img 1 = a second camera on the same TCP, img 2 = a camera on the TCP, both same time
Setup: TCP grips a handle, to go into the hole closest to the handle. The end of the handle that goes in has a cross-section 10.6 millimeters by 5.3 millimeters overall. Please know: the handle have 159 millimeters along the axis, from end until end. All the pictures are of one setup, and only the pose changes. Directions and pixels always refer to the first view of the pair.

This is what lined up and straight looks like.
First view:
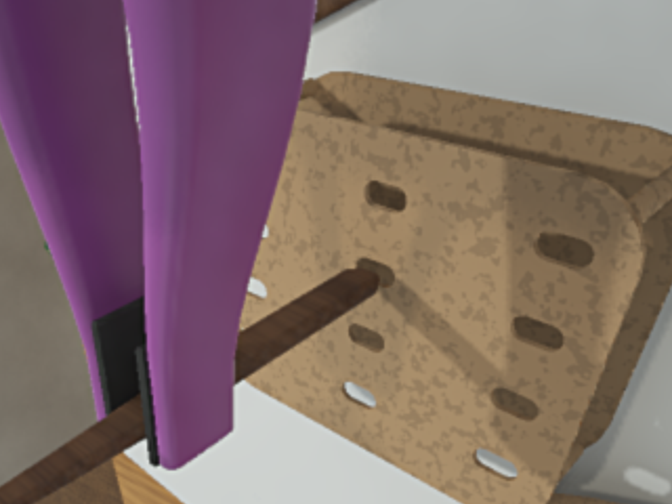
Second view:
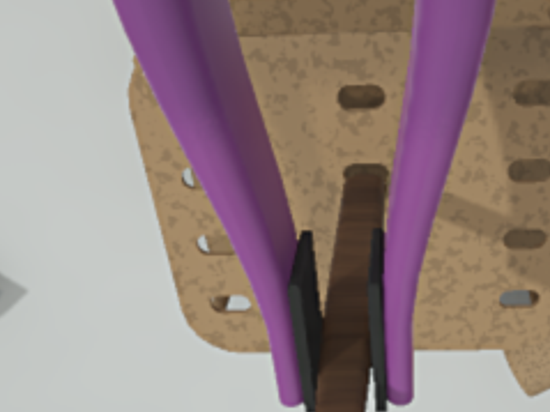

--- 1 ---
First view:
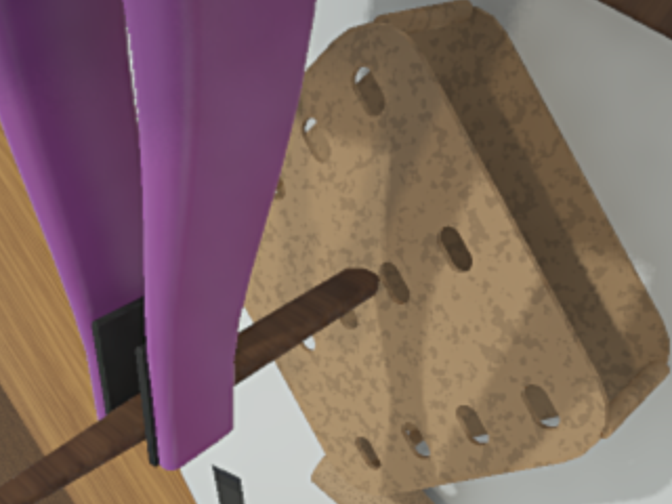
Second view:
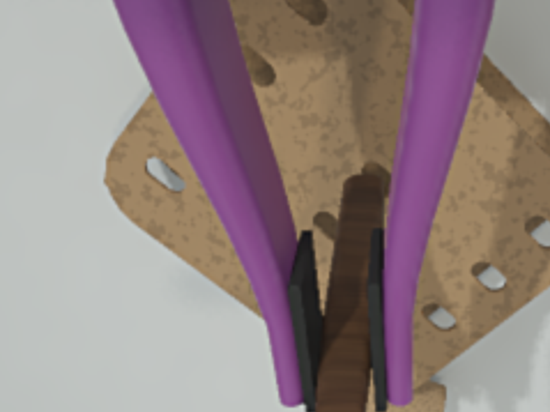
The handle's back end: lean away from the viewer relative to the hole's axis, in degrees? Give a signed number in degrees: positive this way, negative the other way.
0
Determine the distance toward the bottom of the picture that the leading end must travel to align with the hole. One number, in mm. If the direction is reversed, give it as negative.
+5
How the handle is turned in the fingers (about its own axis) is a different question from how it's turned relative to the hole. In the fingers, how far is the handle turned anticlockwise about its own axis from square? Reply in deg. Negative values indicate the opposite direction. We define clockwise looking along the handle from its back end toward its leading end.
-4
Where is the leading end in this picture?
(368, 276)
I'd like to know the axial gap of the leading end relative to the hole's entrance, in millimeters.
7 mm

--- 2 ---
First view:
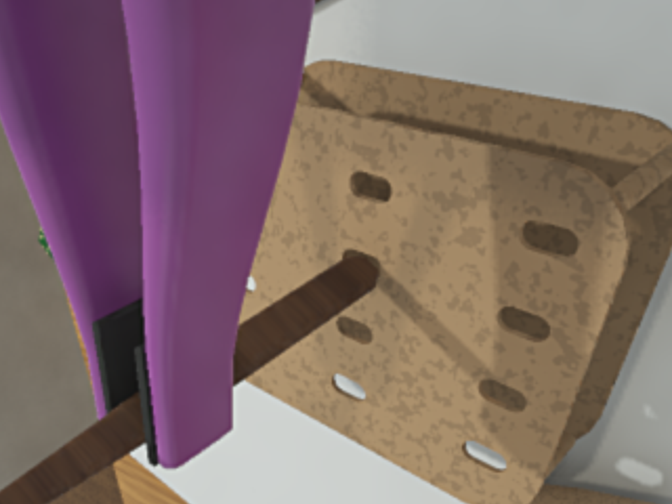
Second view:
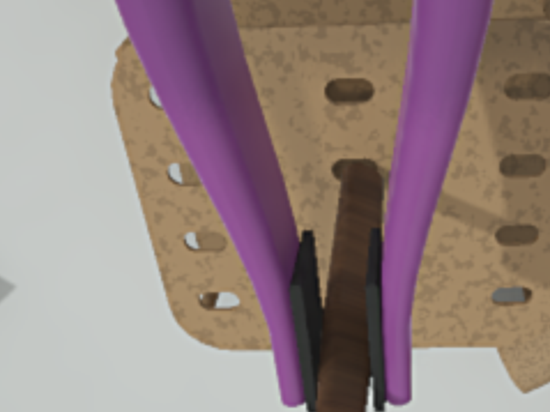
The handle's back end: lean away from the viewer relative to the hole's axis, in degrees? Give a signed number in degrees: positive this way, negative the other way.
+1
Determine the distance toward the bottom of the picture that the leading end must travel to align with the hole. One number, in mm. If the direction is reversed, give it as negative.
-2
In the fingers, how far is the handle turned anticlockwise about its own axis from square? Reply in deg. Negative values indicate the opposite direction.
-25
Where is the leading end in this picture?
(368, 267)
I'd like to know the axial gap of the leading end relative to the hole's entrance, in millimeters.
0 mm

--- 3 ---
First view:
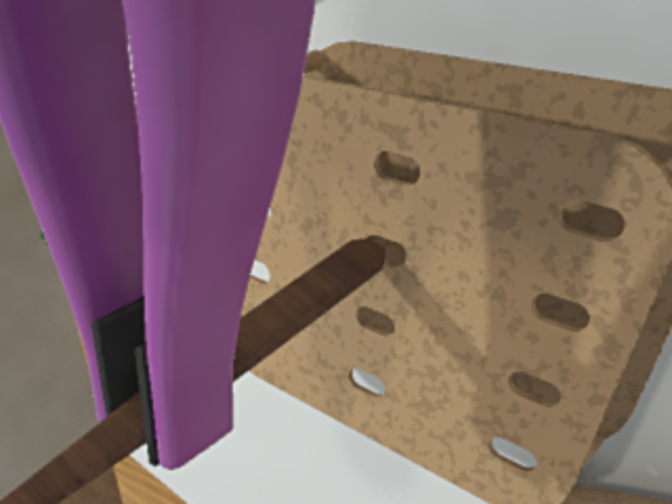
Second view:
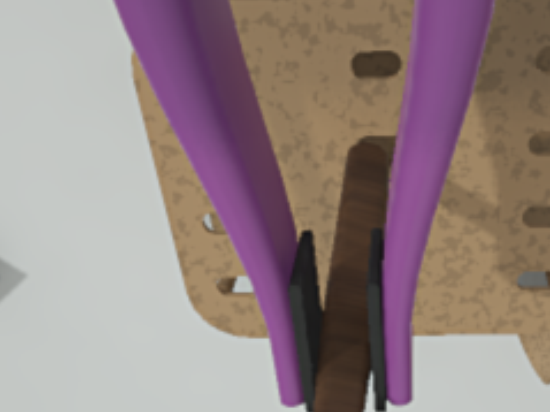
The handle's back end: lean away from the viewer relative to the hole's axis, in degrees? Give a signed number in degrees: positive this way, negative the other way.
+6
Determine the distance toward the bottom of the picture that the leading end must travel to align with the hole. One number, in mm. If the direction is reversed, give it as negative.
+2
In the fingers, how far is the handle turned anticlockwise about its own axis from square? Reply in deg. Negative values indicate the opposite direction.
-18
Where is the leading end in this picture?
(375, 248)
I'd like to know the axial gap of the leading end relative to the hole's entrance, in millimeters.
0 mm
